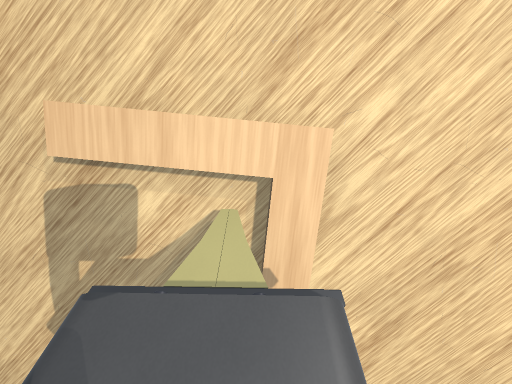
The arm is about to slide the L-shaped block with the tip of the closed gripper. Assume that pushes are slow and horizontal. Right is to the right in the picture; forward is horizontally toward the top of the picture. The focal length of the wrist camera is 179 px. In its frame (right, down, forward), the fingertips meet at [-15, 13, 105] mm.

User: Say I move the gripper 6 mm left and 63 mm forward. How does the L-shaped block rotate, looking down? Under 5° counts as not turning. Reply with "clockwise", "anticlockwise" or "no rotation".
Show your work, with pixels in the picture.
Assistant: The push goes from [230, 213] to [216, 99].
In the picture, it goes mostly up.
The center of mass is at [232, 198].
The push's line passes through the center of mass.
Pushing up, through the center of mass, slides it with almost no turn.
Answer: no rotation
